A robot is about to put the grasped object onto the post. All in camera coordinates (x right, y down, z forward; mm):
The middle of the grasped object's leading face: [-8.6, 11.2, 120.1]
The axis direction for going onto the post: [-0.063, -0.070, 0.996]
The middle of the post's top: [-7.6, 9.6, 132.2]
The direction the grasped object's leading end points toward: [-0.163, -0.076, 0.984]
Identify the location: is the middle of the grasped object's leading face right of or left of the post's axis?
Left

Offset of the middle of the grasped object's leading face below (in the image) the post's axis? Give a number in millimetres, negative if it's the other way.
0.7

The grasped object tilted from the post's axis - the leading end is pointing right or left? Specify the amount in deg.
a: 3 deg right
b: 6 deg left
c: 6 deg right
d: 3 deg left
b

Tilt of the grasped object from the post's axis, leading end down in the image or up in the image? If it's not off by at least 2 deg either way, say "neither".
neither
